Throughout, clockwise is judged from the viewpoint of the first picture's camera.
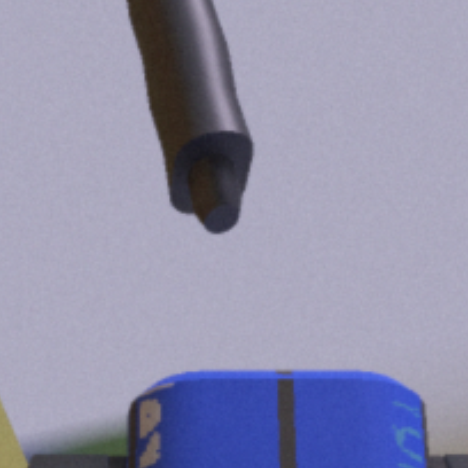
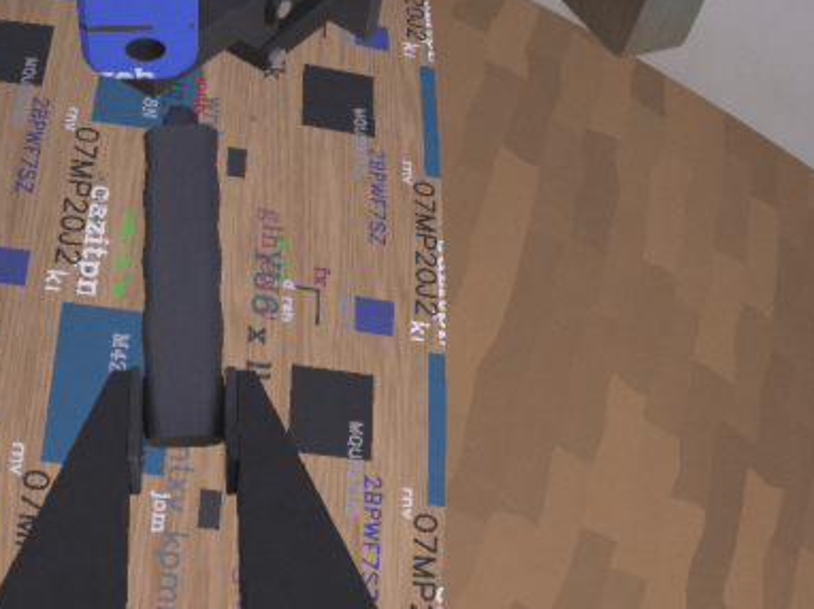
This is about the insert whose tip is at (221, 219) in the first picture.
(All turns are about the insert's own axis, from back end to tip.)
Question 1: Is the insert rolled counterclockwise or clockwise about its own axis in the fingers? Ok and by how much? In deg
Clockwise, 6 deg
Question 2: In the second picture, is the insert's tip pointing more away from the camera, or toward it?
Away
